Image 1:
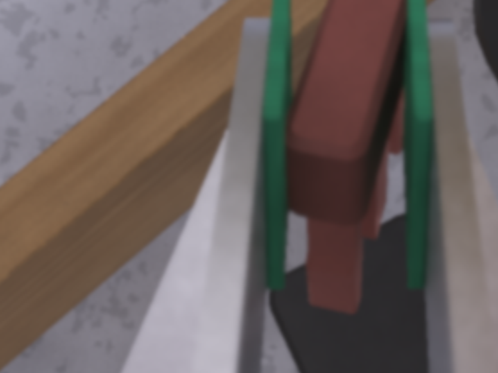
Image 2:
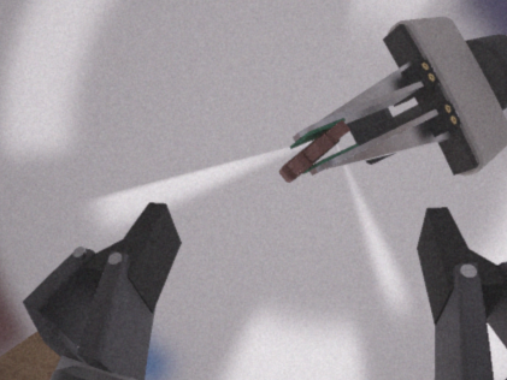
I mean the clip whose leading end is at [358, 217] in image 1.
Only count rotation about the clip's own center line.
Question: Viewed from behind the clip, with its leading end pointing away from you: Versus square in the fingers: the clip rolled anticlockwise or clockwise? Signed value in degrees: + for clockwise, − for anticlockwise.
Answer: 14.0
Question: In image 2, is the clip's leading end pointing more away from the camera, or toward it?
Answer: Toward
